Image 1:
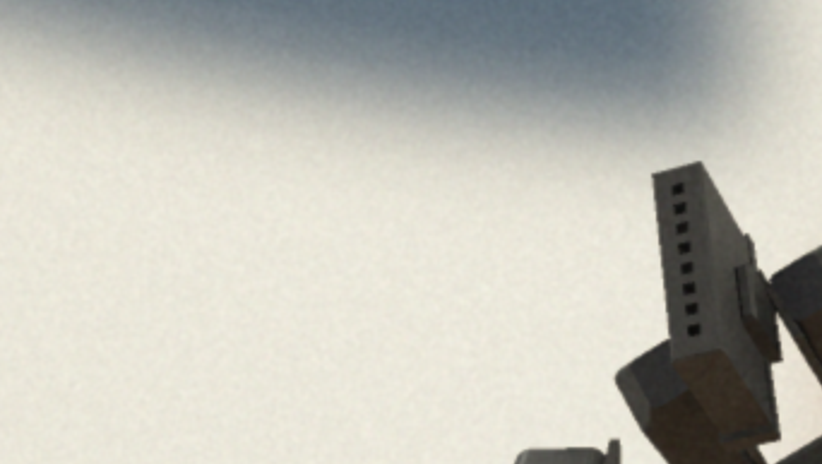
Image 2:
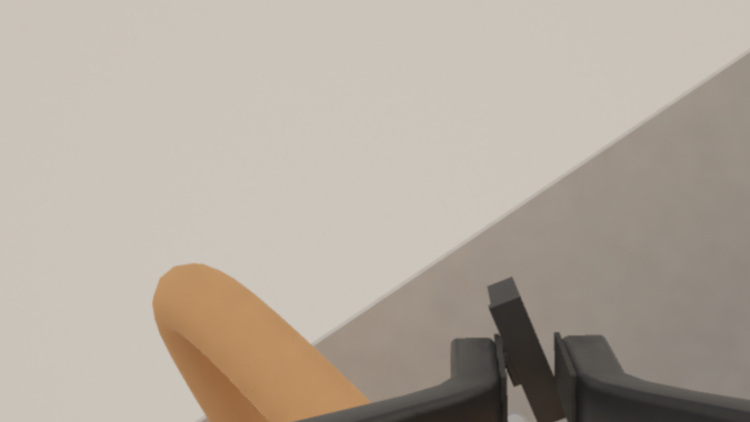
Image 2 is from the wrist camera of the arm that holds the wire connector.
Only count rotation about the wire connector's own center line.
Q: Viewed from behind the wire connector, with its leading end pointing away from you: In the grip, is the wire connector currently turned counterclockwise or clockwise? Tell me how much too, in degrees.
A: Counterclockwise, 21 degrees

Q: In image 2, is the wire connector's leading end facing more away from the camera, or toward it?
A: Away

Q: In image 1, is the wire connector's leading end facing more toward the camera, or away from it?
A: Toward
